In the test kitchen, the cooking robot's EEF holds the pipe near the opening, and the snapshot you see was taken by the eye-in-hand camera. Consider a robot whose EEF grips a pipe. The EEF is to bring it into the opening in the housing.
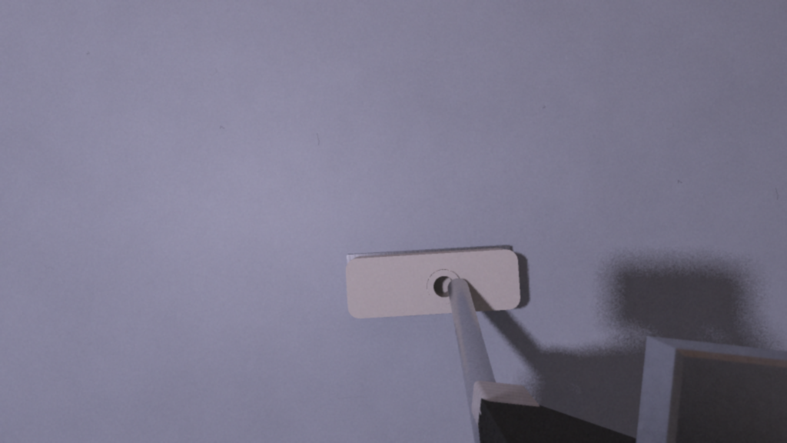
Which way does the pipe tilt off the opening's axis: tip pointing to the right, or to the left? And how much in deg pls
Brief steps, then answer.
Tip at (458, 288)
50 mm back along its center line: (468, 334)
If it were straight, that would be at (473, 302)
The difference has a component of 4.5 px to the left
At about 2.54 px/mm, that's 4.5 / 2.54 = 1.8 mm
Its back end leans asin(1.8 / 50) = 2° that way, so its tip points to the right
=> right, 2°
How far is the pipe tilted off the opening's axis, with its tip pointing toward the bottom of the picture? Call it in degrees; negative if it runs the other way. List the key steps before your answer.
Tip at (458, 288)
50 mm back along its center line: (468, 334)
If it were straight, that would be at (473, 302)
The difference has a component of 33.1 px toward the bottom of the picture
At about 2.55 px/mm, that's 33.1 / 2.55 = 13.0 mm
Its back end leans asin(13.0 / 50) = 15° that way, so its tip points toward the top of the picture
=> -15
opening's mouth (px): (444, 286)
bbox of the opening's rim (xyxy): [433, 275, 454, 297]
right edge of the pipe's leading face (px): (468, 288)
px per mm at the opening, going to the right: 2.0
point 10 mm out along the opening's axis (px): (446, 289)
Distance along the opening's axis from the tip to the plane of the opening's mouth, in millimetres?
Unclear from nearly end-on: about 0 to 19 mm. A side view would settle it.
